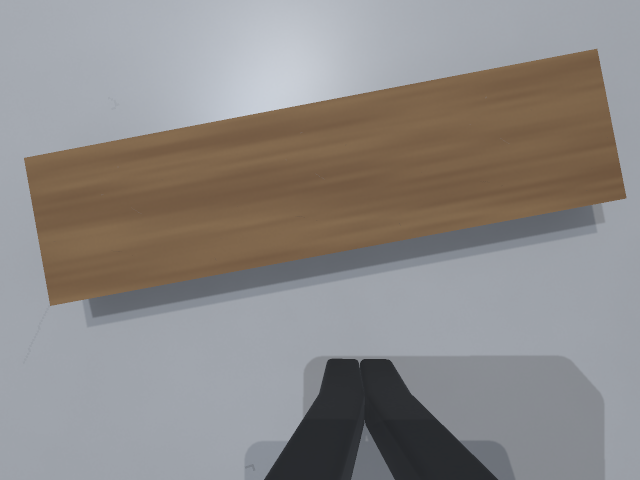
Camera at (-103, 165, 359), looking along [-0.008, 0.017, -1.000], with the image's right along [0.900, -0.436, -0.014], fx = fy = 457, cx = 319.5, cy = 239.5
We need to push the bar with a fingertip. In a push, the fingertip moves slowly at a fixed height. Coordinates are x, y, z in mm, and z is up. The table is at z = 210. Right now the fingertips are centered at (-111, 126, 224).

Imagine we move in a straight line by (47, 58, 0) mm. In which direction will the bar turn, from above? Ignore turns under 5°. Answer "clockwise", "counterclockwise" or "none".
counterclockwise

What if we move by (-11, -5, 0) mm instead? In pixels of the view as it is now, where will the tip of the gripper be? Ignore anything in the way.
(334, 406)

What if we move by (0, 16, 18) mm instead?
(336, 339)
